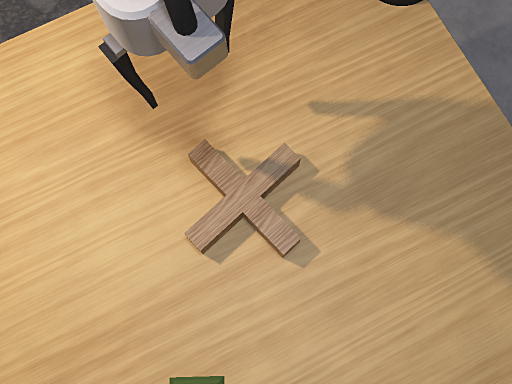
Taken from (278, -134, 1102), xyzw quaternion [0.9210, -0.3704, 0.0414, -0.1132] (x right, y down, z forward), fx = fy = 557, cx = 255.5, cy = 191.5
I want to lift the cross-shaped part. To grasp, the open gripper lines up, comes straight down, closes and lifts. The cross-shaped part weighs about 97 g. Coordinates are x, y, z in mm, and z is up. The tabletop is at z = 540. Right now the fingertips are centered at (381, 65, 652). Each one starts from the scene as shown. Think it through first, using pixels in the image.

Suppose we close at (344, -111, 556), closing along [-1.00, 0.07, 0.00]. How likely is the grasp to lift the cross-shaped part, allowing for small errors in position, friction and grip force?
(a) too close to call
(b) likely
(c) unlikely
Open fingertips: (264, 287) and (321, 239)
Their height above the table: 16 mm
Way in: clear.
Between the pads: nothing. They close 6 mm to the side of it.
Answer: c

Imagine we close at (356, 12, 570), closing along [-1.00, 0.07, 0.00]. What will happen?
Open fingertips: (186, 186) and (244, 141)
Their height above the table: 30 mm
Way in: clear.
Between the pads: nothing. They close 3 mm short of it.
Answer: The fingers miss it, and close on air.

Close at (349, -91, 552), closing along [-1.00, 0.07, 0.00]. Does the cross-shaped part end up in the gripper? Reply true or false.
Open fingertips: (253, 269) and (310, 222)
Their height above the table: 12 mm
Way in: clear.
The fingers overlap it by 15 mm from their tips.
Width at the pads: 22 mm
Once gripped, the pads press on it head-on.
Weight: about 97 g
Center of mass: (243, 198), 62 mm horizontally from the middle of where it's gripped
The pads can hold that.
Answer: true

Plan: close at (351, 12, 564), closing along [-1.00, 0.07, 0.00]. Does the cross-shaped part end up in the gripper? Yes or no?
Open fingertips: (183, 191) and (240, 146)
Their height above the table: 24 mm
Way in: clear.
The fingers overlap it by 3 mm from their tips.
Width at the pads: 24 mm
Once gripped, the pads press on it about 5° from head-on.
Weight: about 97 g
Center of mass: (243, 198), 43 mm horizontally from the middle of where it's gripped
The pads can hold that.
Answer: Yes
